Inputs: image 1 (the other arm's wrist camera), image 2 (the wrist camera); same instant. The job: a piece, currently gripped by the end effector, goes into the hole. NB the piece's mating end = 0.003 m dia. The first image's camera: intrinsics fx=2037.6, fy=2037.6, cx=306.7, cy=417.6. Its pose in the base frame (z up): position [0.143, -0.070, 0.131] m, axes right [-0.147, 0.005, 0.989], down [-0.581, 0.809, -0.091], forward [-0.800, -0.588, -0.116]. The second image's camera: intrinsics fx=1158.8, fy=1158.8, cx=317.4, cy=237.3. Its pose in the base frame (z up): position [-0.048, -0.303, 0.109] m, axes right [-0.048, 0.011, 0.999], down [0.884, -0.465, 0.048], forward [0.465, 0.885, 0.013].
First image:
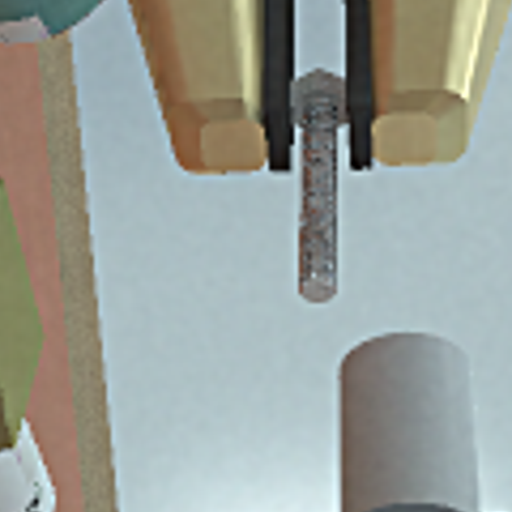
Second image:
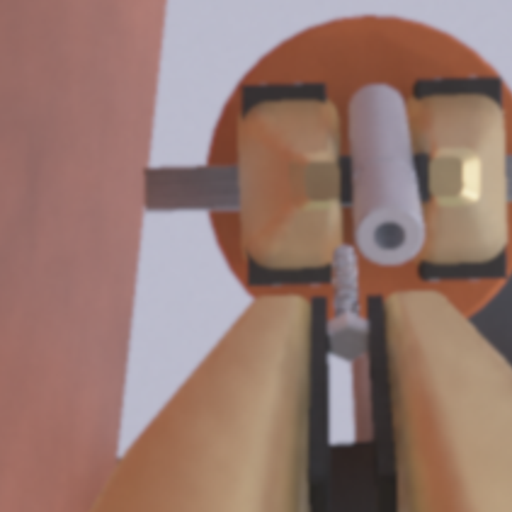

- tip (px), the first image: (317, 292)
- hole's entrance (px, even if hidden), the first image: (405, 369)
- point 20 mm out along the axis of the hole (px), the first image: (397, 162)
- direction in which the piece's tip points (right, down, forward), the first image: [-0.01, 0.80, -0.60]
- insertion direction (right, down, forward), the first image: [0.00, 0.82, -0.57]
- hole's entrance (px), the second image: (389, 236)
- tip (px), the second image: (343, 254)
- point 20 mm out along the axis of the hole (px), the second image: (397, 313)
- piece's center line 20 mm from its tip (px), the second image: (347, 334)
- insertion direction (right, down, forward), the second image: [0.01, -0.48, 0.88]
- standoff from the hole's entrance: 9.6 mm
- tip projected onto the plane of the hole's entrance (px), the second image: (342, 220)
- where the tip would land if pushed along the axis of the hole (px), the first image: (318, 393)
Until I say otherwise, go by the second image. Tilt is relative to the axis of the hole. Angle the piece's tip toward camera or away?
toward
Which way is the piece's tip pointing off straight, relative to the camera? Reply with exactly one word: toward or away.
away
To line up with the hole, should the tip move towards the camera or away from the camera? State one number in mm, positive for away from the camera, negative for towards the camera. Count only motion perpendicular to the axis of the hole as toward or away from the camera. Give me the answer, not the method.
2.9
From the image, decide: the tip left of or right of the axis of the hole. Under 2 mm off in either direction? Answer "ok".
left
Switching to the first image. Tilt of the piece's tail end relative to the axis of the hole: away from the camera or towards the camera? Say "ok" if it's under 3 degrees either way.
ok
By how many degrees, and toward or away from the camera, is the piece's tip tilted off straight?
2.0 degrees, toward the camera.
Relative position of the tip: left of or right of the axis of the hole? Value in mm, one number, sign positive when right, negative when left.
-6.4
